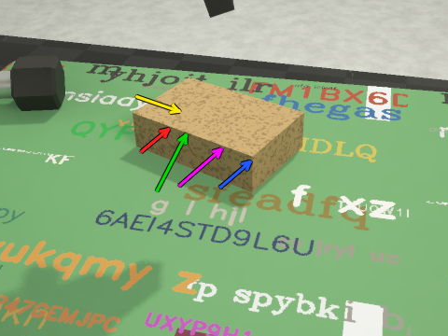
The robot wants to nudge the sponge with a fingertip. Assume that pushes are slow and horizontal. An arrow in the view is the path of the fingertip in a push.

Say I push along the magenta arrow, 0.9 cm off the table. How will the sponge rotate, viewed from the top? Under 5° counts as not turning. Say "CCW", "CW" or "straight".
CCW
